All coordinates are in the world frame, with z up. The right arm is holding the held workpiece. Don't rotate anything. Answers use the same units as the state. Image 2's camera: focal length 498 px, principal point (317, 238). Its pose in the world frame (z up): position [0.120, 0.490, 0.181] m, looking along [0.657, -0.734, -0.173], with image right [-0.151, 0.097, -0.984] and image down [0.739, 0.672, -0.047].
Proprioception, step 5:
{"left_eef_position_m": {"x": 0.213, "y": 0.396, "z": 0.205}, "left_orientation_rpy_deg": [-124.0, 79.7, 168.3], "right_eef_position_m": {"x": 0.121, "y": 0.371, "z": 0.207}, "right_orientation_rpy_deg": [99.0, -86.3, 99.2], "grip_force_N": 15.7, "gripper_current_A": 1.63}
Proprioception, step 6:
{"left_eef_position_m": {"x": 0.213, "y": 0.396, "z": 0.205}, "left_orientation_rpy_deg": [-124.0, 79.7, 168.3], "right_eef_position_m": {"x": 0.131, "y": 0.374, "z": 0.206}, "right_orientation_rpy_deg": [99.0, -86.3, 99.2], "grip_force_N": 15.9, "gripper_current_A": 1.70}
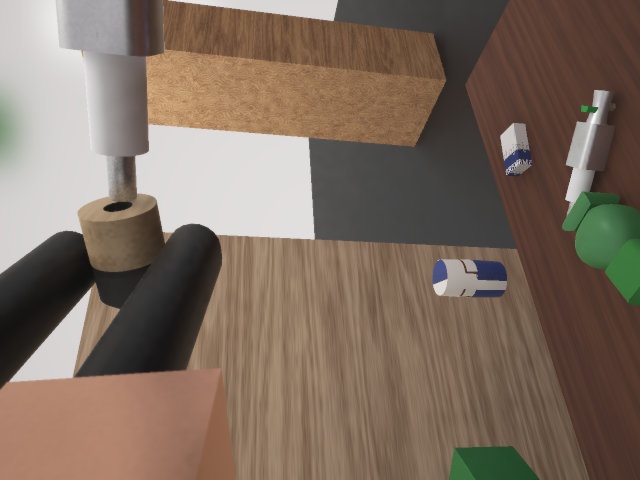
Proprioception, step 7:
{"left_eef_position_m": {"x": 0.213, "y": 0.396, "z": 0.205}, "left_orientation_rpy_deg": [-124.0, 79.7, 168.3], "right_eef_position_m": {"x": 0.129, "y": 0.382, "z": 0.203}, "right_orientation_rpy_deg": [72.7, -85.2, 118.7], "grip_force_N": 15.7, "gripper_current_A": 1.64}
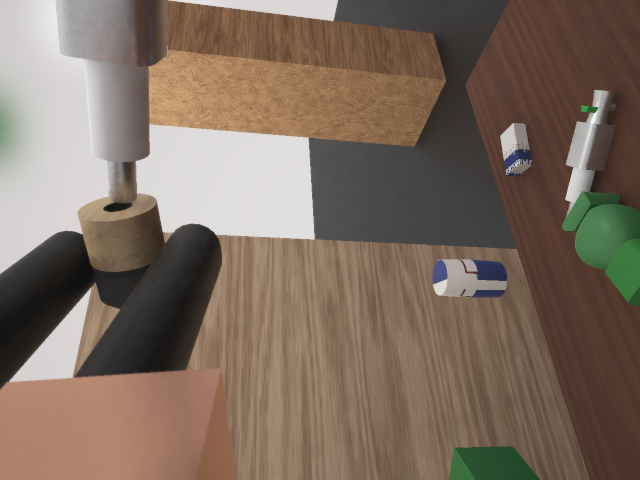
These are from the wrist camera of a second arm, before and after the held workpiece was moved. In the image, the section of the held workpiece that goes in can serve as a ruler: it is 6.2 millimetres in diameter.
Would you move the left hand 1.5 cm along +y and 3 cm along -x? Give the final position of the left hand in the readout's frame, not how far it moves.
{"x": 0.183, "y": 0.411, "z": 0.205}
